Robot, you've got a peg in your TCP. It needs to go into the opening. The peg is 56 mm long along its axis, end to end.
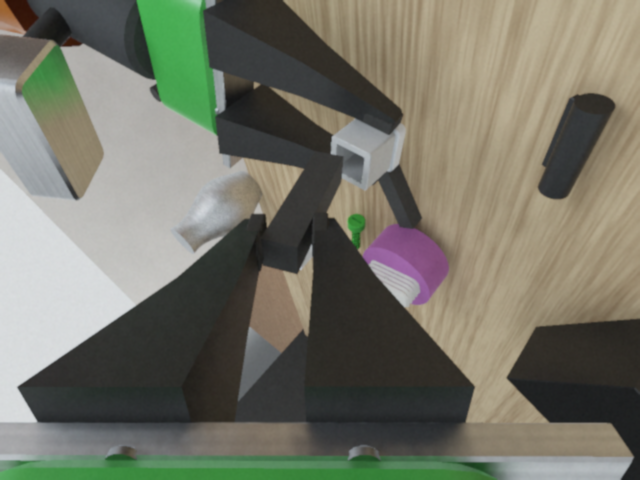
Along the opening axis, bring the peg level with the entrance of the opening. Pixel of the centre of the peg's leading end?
(338, 158)

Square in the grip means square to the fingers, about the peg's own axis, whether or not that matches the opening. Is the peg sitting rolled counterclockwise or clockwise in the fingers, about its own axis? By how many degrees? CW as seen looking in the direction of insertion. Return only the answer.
Clockwise, 3°

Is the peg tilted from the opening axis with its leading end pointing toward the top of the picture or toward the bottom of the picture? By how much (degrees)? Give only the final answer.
Up, 13°

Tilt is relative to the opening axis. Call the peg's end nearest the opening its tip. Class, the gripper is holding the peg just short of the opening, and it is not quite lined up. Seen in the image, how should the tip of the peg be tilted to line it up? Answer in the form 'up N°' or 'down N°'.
down 13°

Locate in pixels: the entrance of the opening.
(349, 164)

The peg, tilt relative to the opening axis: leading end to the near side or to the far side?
Far side

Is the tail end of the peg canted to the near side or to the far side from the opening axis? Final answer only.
Near side

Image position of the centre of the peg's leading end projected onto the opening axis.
(338, 172)

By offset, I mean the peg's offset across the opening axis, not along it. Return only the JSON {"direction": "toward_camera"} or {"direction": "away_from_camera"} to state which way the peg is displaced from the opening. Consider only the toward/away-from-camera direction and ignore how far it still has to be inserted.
{"direction": "away_from_camera"}

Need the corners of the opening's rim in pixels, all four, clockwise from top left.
(336, 144), (364, 158), (360, 183), (335, 169)

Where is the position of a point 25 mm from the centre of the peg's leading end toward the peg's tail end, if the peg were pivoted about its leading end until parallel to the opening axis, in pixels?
(288, 199)

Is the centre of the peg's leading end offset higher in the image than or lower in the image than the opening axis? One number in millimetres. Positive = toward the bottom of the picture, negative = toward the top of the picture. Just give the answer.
-5

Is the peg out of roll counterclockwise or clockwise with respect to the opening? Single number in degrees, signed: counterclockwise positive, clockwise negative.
3

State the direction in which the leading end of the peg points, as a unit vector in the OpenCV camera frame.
[0.30, -0.64, 0.71]

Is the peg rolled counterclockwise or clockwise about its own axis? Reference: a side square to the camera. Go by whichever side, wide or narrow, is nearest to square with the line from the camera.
Counterclockwise

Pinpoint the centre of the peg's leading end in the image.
(328, 166)

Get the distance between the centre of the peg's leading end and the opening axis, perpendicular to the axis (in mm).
5 mm
